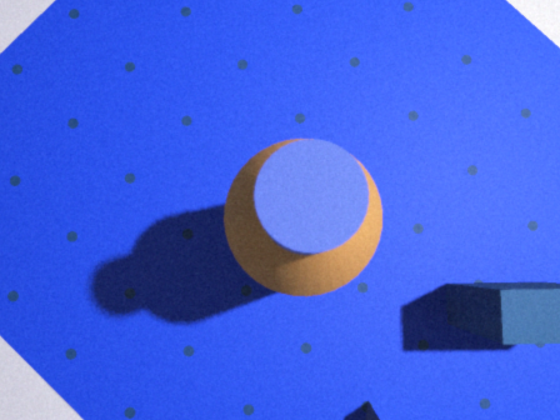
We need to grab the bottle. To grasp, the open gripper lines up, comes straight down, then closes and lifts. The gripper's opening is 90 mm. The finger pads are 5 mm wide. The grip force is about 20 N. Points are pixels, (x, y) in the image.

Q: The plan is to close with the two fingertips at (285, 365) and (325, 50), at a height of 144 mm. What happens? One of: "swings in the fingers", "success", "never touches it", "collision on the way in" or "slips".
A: success
